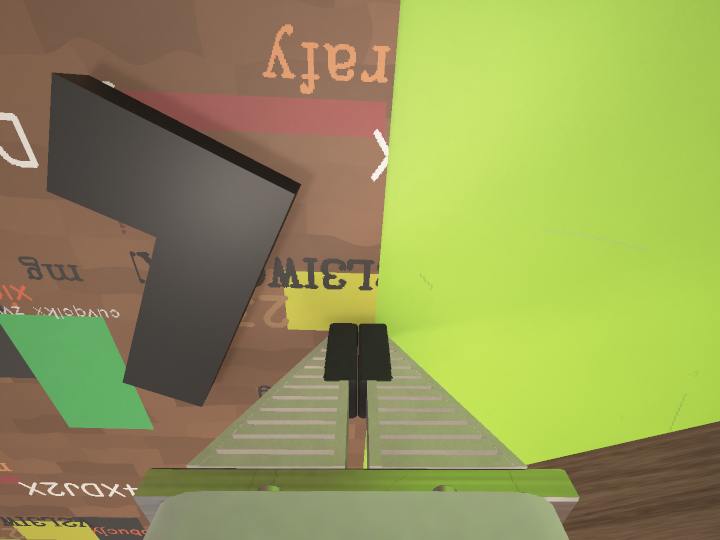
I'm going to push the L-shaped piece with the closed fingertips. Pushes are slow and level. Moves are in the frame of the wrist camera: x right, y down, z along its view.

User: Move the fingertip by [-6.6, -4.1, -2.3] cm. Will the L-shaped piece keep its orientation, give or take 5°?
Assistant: No

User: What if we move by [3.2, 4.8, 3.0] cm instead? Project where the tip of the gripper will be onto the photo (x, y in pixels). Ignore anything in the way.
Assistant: [428, 430]
